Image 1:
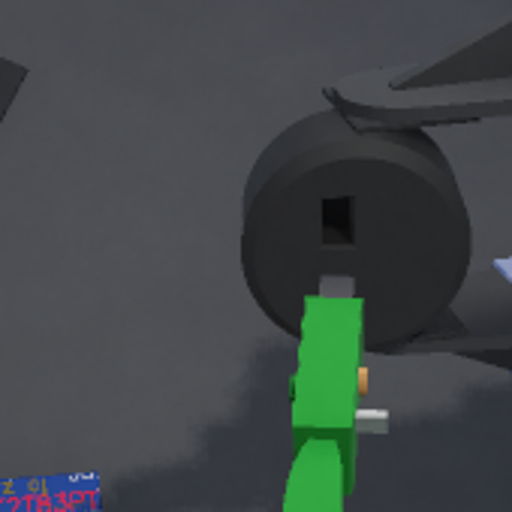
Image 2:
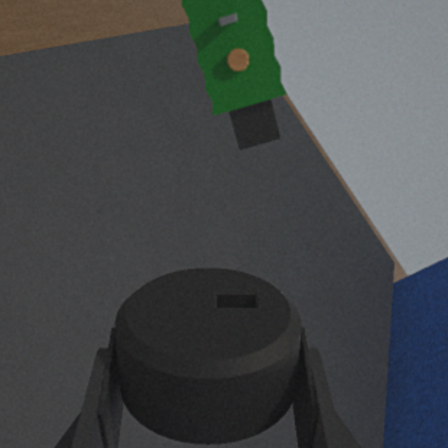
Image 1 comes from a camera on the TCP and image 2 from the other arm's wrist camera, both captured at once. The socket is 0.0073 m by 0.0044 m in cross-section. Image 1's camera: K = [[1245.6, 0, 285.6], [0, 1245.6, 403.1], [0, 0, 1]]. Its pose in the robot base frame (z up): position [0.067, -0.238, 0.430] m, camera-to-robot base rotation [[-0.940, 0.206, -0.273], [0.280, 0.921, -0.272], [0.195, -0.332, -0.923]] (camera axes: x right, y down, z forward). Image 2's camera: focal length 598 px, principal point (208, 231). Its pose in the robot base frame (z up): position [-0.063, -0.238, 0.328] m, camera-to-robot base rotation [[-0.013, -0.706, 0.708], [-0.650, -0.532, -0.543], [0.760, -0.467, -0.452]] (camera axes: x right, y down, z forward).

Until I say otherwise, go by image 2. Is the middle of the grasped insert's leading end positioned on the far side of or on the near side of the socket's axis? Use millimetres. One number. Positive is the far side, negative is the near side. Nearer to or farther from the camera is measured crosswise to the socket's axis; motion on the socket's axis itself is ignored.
2
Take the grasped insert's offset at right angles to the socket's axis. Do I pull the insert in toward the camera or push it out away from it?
Pull it in toward the camera, 2 mm.
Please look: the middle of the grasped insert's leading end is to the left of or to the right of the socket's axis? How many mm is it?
3 mm right
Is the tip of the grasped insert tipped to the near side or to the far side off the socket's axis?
near side
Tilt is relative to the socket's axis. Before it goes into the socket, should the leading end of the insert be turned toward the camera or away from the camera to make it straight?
away
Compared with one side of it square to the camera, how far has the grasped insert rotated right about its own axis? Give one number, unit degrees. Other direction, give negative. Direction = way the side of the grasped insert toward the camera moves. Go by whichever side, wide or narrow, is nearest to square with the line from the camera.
1
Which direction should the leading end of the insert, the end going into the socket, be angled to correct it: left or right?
left
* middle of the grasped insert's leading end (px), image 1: (338, 296)
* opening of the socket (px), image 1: (337, 223)
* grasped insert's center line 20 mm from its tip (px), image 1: (326, 420)
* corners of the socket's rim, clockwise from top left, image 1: (322, 199), (353, 198), (353, 246), (322, 247)
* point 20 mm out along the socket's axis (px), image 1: (346, 284)
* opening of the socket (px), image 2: (236, 300)
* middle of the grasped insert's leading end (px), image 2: (259, 142)
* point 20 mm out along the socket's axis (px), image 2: (238, 200)
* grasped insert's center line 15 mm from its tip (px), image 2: (235, 51)
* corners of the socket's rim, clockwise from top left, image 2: (216, 293), (255, 293), (256, 306), (216, 306)
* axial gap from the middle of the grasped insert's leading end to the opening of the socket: 30 mm
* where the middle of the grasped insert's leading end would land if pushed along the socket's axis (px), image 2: (253, 295)
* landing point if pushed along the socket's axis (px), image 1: (326, 201)
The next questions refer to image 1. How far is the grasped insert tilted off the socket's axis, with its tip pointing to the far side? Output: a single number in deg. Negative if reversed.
-15
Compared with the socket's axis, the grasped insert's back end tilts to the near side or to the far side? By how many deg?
15° to the far side
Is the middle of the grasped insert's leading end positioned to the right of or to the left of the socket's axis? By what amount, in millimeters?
1 mm left
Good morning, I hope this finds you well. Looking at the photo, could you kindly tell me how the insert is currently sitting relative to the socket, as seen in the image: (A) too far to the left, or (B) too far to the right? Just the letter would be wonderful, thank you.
A
